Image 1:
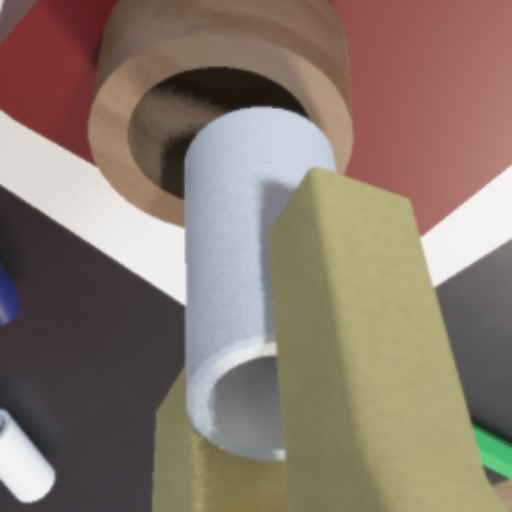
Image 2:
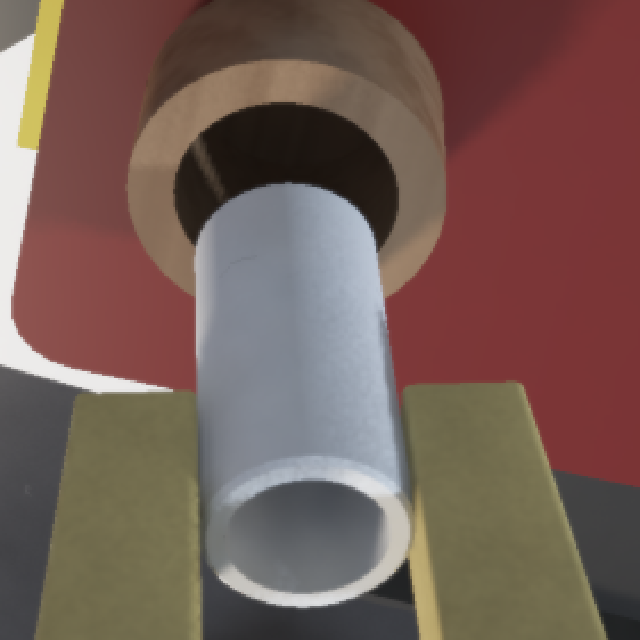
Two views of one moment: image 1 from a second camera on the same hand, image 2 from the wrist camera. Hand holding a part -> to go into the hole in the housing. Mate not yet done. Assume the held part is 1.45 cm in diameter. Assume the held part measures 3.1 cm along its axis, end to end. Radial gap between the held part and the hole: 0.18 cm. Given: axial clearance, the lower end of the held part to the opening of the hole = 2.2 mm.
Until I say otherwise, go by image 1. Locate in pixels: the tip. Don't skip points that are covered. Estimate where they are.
(259, 168)

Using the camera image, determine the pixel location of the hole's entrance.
(220, 139)

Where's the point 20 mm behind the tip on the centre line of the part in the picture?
(270, 312)

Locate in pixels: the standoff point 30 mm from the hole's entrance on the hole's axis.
(205, 382)

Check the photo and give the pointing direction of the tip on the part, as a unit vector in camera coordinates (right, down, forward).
[-0.04, -0.61, 0.79]

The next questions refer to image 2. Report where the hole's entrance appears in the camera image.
(285, 199)

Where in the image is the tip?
(285, 257)

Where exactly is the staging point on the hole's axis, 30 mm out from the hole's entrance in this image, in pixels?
(264, 455)

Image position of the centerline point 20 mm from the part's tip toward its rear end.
(299, 429)

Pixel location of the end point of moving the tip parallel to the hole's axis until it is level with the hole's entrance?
(286, 241)

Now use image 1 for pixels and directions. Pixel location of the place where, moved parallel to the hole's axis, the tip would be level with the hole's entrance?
(259, 153)

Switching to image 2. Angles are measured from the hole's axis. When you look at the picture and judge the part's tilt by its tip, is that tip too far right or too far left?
The tip is too far left.

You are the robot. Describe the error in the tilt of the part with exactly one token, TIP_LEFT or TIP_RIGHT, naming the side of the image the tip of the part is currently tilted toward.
TIP_LEFT

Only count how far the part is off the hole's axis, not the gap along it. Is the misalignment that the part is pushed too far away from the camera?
Yes

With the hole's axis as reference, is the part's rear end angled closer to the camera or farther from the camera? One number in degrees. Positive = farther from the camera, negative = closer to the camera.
1.2
